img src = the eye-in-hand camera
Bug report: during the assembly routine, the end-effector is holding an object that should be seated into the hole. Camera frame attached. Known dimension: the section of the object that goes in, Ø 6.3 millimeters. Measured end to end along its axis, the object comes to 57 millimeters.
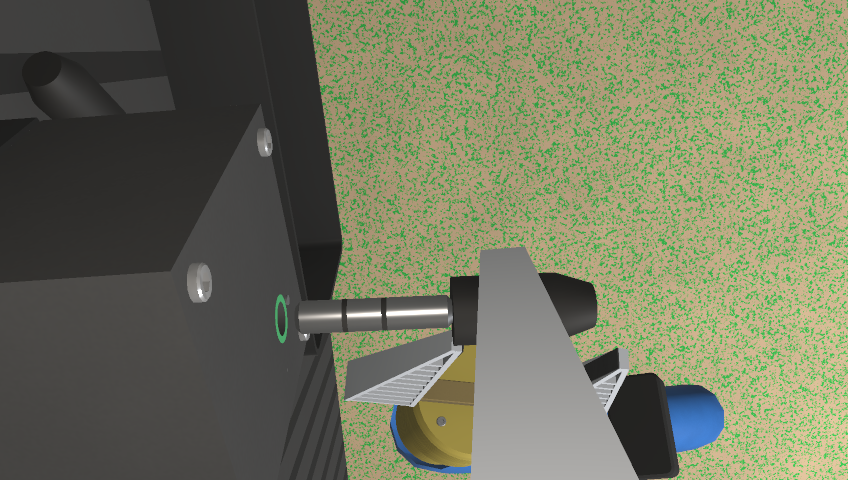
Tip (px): (296, 317)
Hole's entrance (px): (281, 318)
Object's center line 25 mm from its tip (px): (426, 312)
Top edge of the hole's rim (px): (280, 301)
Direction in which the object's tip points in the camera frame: [-1.00, 0.04, -0.01]
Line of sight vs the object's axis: 80°
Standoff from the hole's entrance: 3.0 mm

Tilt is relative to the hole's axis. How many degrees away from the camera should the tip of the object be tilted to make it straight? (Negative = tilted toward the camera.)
3°

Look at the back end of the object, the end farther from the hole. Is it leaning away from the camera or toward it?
Away

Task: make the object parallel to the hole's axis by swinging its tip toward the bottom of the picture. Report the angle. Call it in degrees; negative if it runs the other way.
1
